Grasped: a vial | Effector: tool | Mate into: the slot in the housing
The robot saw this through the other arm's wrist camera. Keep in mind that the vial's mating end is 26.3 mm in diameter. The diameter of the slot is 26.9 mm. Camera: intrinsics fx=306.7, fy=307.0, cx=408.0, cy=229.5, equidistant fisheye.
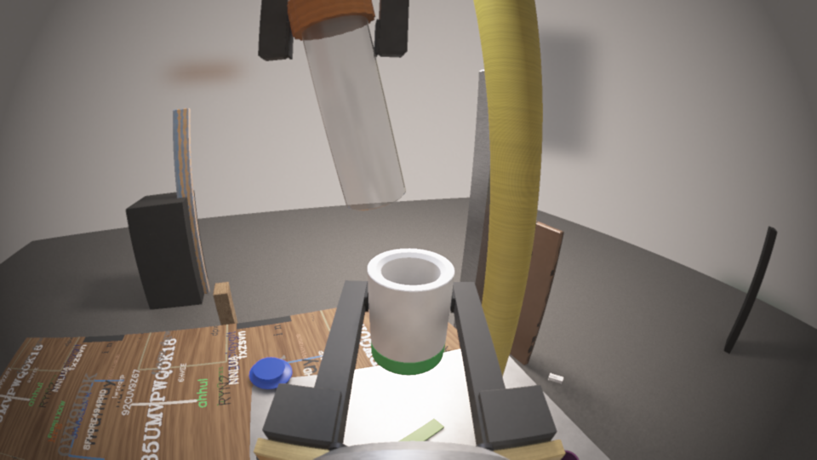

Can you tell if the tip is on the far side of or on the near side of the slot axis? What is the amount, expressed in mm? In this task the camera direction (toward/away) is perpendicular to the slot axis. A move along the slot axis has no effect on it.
far side, 7.3 mm
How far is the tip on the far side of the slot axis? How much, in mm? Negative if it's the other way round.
7.3
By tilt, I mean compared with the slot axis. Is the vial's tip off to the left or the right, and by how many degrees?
The right, 14°
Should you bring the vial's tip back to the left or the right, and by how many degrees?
The left, 14°
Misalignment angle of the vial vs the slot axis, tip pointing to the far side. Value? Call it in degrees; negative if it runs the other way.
4
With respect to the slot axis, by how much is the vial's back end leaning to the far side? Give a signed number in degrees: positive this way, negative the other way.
-4
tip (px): (376,199)
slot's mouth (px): (411,267)
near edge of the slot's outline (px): (412,283)
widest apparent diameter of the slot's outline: 61 px
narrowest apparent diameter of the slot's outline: 29 px
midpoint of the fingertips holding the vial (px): (332,55)
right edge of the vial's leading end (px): (403,193)
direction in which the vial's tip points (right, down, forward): [0.20, 0.88, 0.42]
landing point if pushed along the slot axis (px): (376,259)
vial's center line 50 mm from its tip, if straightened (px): (378,79)
